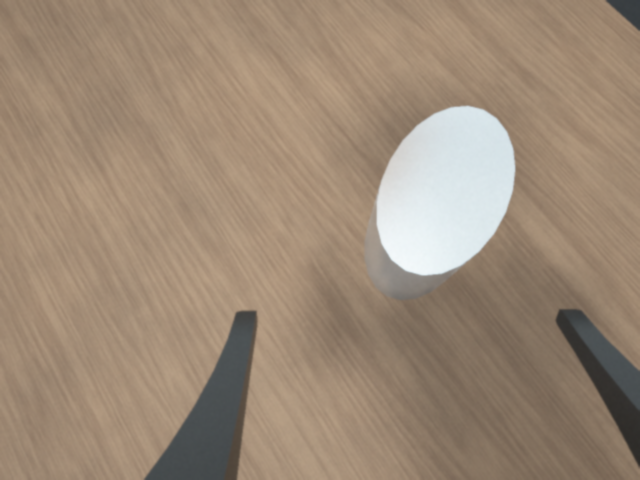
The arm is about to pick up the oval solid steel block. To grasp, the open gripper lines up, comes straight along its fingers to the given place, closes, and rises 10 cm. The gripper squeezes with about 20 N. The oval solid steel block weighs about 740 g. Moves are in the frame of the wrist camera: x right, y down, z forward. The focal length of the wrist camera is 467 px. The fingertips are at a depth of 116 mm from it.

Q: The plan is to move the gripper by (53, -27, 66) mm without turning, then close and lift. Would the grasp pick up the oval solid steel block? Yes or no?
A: No

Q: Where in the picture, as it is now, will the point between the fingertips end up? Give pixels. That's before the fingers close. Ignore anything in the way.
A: (511, 218)
